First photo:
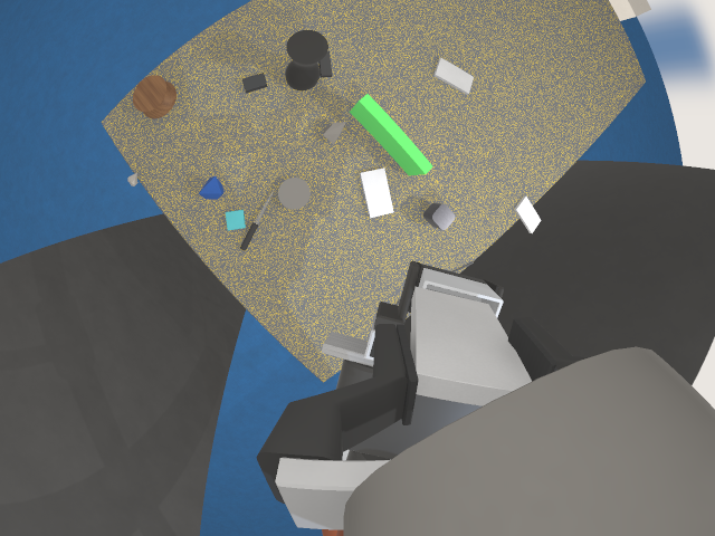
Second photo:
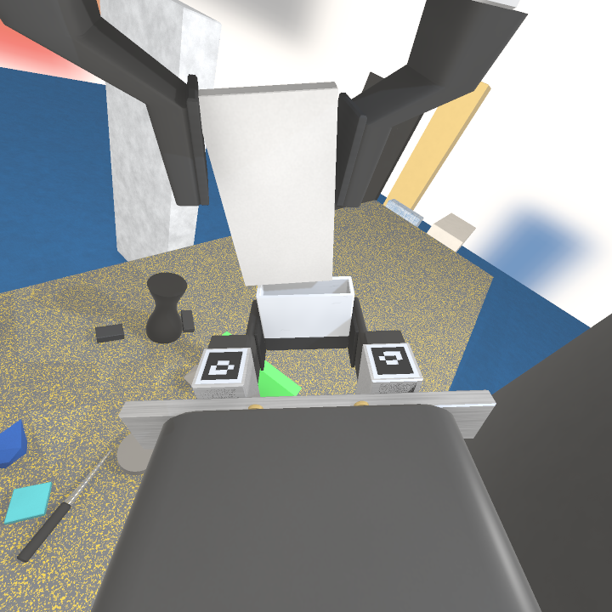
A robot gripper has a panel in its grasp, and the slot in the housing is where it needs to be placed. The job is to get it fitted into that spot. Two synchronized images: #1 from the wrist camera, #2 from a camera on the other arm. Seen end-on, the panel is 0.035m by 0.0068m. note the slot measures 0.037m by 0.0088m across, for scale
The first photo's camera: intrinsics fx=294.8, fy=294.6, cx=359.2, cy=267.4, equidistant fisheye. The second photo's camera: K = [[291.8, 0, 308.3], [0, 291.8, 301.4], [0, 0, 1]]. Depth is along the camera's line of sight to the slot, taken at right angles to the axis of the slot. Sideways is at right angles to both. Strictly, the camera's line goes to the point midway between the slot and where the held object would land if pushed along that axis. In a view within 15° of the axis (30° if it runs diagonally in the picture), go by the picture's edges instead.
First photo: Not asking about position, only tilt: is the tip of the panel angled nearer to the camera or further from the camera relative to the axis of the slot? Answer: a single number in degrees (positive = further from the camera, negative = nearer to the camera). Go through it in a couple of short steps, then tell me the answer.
Tip at (450, 302)
50 mm back along its center line: (469, 365)
If it were straight, that would be at (476, 359)
The difference has a component of 2.4 px further from the camera
At about 2.73 px/mm, that's 2.4 / 2.73 = 0.9 mm
Its tail end leans asin(0.9 / 50) = 1° that way, so its tip points nearer to the camera
Answer: -1
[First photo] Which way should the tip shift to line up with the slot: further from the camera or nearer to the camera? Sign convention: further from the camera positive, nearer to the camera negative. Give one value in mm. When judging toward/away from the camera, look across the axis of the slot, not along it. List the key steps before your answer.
The first photo: tip at (450, 302), slot at (461, 302)
The second photo: tip at (288, 277), slot at (305, 286)
Let g be the gap along the axis, d the offset away from the first photo's camera, and s the offset to the right in the first photo
s ≈ -4.4 mm
In the first photo it looks -2.8 mm out along the axis: 0.39 g + 0.92 d + 0.04 s = -2.8
In the second photo it looks 3.8 mm out along the axis: 0.74 g - 0.48 d + 0.47 s = 3.8
Solving: g = 4.8 mm, d = -4.9 mm
Answer: 4.9
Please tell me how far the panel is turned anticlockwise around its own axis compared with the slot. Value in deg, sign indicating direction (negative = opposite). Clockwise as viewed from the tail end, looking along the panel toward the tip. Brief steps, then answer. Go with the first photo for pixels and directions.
Across its tip, its midline runs from (413, 293) to (486, 310)
Matched to the slot, that would run from (413, 292) to (485, 311)
So it's rolled about 1° anticlockwise
Answer: 1
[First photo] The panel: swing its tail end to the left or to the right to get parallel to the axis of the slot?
right
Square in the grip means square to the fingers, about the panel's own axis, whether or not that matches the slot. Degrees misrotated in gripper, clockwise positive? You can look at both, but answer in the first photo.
+11°
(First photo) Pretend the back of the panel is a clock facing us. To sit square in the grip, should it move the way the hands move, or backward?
It should move backward, 11°.
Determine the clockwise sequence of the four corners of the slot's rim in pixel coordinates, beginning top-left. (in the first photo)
(427, 284), (499, 302), (493, 319), (421, 302)
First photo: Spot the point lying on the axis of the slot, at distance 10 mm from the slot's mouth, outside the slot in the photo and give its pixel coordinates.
(466, 310)
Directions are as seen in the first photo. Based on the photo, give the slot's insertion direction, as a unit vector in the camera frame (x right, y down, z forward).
[0.13, -0.23, 0.97]
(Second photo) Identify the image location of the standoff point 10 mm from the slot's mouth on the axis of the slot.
(304, 268)
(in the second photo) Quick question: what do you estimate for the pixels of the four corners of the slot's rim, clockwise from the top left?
(262, 281), (347, 278), (350, 292), (260, 295)
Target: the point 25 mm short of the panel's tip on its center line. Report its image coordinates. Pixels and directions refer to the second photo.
(282, 225)
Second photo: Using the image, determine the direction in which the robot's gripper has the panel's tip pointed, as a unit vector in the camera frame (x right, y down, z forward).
[0.04, 0.67, 0.74]
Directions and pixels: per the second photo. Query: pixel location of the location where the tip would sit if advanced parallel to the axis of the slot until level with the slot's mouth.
(289, 286)
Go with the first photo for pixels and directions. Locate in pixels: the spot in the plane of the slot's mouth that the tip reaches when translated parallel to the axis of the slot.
(449, 298)
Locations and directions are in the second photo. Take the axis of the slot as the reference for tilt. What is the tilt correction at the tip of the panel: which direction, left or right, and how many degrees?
Left, 2°
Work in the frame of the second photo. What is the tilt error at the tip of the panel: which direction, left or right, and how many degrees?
Right, 2°
